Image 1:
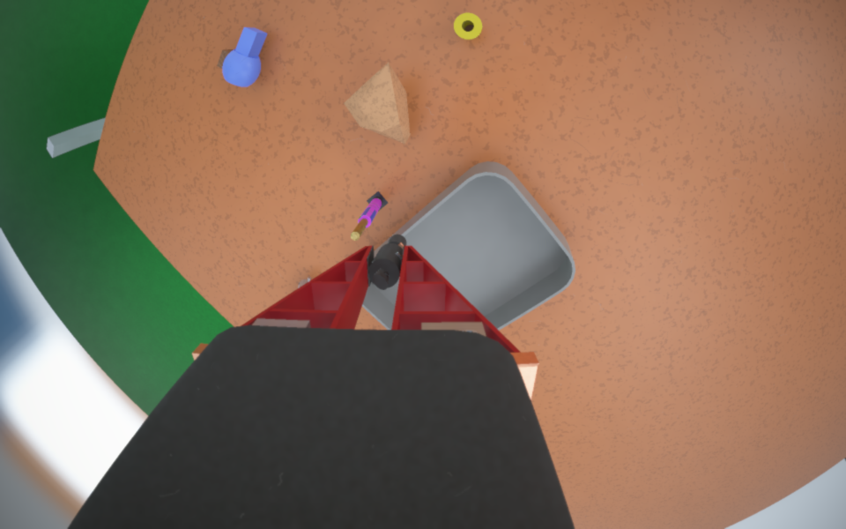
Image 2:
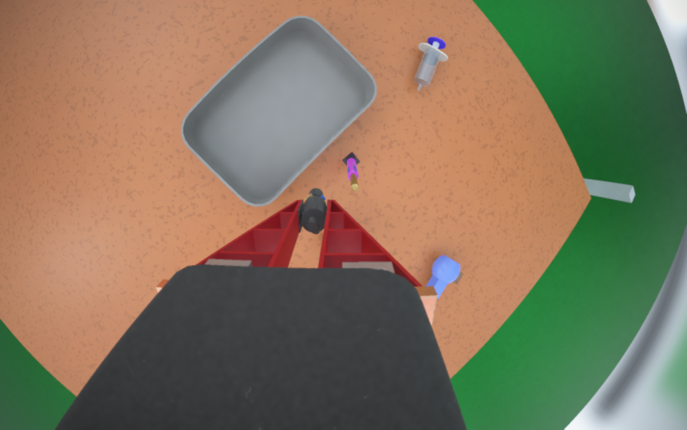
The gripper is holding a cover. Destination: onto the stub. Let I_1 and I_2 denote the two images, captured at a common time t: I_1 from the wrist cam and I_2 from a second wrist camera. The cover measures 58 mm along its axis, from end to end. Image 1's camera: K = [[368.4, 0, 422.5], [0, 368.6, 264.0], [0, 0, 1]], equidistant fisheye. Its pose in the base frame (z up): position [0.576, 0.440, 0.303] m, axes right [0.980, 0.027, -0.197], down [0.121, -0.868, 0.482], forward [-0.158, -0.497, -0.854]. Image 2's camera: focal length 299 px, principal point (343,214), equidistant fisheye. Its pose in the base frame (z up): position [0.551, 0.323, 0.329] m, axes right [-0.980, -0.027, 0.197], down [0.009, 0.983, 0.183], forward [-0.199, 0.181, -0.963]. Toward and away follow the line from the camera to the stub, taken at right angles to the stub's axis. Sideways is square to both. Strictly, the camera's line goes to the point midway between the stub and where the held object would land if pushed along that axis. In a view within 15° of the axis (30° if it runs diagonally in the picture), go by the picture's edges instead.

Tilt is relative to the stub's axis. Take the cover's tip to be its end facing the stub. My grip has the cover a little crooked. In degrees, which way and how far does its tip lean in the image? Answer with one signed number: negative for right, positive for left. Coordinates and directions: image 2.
4°
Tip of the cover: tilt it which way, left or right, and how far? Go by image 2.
4° to the right
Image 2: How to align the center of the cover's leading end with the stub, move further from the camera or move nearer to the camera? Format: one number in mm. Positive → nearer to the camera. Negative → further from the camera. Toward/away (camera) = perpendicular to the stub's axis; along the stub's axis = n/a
3.2
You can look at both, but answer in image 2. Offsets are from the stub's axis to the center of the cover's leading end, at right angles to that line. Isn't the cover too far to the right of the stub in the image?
No
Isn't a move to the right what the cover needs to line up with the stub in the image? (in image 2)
Yes
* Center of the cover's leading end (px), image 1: (397,242)
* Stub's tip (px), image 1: (354,236)
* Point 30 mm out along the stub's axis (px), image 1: (344,252)
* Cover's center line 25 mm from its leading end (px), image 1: (391,256)
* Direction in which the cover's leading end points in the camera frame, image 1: [0.06, -0.33, 0.94]
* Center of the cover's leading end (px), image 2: (316,194)
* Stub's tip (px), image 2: (354,188)
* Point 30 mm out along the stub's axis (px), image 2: (356,200)
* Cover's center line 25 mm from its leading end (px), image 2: (315,206)
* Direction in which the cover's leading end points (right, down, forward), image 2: [-0.06, -0.35, 0.93]
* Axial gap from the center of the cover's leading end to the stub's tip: 15.5 mm
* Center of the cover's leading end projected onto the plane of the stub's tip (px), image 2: (317,189)
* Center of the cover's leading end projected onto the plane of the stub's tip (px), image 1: (399,235)
